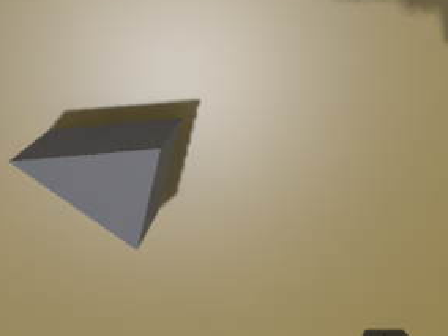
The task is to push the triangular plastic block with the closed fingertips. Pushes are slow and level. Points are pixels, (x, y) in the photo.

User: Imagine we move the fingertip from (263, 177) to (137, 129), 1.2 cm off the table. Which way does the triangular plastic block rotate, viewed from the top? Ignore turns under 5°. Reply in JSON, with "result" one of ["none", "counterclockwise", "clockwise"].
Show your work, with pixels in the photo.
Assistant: In the photo, it goes mostly left.
The center of mass is at (117, 169). Projected to the push's height, it's at (121, 164).
The push's line passes above the center of mass.
Pushing left, above the center of mass, turns it counterclockwise.
Answer: {"result": "counterclockwise"}
